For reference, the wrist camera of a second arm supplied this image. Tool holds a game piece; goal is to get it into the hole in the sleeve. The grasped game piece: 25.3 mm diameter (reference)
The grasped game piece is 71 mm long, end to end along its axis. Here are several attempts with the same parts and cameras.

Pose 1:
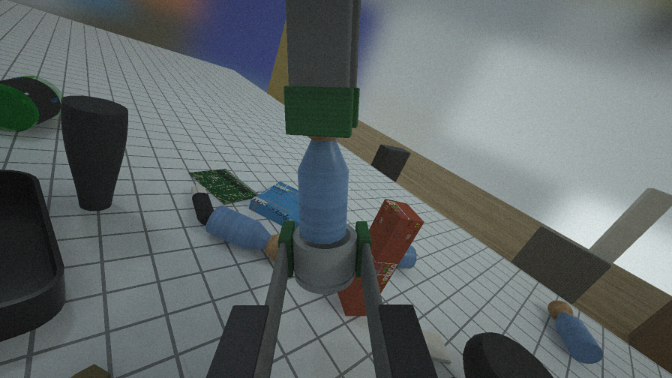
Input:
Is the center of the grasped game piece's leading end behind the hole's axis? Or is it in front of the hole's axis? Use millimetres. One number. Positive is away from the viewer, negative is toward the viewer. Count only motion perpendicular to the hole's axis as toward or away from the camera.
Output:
-6
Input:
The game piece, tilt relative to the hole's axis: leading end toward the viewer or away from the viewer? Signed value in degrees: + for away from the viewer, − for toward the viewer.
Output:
0
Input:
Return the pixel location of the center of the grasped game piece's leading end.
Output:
[322, 231]
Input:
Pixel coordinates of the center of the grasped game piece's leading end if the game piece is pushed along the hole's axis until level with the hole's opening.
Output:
[322, 239]
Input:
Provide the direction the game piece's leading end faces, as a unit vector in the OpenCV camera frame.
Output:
[-0.03, 0.93, 0.36]
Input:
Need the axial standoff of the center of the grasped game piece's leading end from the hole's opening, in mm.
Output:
5

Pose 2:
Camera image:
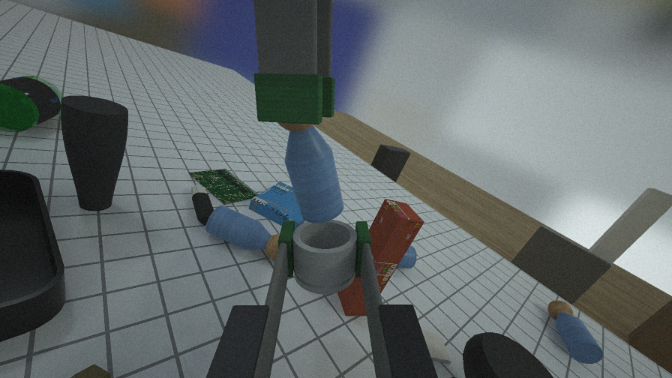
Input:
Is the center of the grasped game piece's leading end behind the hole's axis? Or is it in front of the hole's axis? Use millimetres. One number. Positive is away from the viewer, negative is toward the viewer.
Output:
8
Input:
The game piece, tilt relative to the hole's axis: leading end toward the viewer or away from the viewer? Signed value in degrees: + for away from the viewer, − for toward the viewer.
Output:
9
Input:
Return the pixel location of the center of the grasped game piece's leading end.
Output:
[322, 210]
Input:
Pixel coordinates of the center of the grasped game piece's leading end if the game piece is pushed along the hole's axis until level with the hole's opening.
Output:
[322, 226]
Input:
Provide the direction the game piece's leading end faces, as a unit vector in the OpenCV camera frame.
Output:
[0.19, 0.85, 0.50]
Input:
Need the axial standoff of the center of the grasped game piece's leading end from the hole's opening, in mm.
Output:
11

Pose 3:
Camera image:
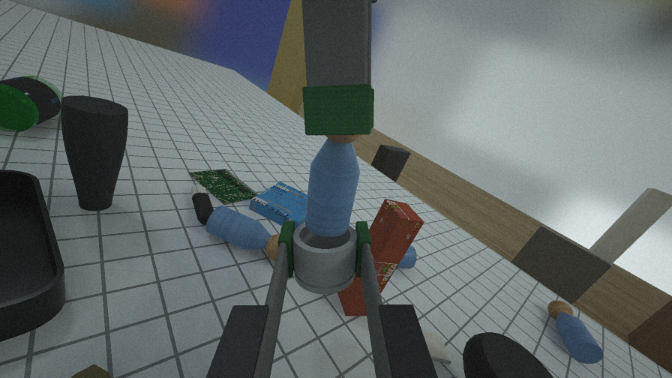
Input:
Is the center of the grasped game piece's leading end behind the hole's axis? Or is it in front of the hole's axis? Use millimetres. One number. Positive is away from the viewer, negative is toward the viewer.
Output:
2
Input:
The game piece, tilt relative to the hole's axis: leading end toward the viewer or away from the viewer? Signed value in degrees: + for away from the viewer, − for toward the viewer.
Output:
8
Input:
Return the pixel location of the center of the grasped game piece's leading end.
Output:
[326, 223]
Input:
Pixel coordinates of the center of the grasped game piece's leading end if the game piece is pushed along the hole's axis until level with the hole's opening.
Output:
[326, 231]
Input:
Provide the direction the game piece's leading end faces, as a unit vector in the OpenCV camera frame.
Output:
[-0.15, 0.86, 0.48]
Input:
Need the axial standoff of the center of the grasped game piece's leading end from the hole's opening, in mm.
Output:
6

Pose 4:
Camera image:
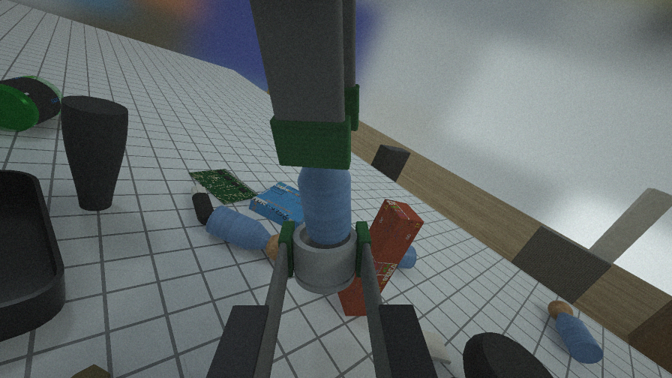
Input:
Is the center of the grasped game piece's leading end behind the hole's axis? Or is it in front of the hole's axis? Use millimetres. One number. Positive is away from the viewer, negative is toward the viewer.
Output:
0
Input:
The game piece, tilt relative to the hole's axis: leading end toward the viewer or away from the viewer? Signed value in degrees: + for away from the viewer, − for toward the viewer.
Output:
20
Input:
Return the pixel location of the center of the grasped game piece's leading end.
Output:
[328, 226]
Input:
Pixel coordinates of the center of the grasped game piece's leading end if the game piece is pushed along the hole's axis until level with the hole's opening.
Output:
[328, 234]
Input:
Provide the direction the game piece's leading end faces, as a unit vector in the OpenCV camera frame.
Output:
[0.04, 0.75, 0.66]
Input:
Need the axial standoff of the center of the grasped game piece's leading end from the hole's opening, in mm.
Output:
5

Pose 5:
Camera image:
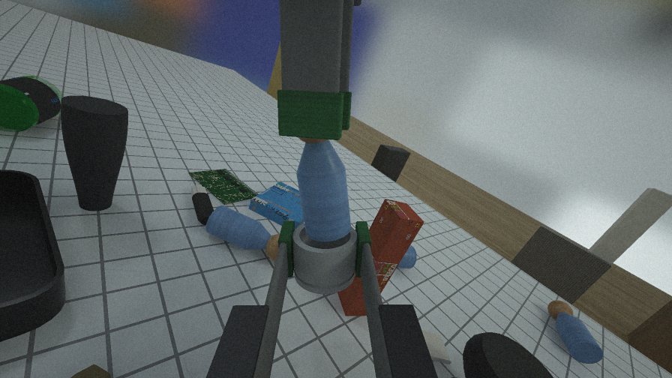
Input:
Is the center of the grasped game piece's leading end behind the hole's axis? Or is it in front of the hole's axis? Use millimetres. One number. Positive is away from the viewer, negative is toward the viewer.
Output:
-2
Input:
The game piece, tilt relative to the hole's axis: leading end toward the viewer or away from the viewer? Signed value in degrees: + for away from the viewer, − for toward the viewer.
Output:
-1
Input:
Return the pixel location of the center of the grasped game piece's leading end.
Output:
[328, 230]
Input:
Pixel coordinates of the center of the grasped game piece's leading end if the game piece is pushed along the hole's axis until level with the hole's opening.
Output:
[328, 235]
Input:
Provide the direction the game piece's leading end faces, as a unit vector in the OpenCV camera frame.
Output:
[0.10, 0.93, 0.34]
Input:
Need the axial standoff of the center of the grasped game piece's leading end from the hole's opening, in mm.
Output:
4

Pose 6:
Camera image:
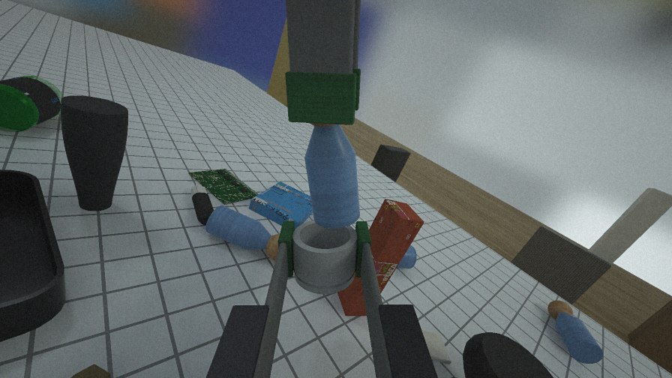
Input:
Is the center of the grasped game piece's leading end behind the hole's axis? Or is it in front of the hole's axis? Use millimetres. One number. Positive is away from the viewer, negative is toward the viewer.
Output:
-2
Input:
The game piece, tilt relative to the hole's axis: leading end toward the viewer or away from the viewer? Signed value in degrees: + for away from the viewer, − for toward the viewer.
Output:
3
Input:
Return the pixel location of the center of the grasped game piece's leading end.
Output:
[336, 216]
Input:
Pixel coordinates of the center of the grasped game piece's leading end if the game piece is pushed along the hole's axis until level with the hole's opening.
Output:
[336, 235]
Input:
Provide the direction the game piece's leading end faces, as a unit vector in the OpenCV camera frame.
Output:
[0.10, 0.91, 0.41]
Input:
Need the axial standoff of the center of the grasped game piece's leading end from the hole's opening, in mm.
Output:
12
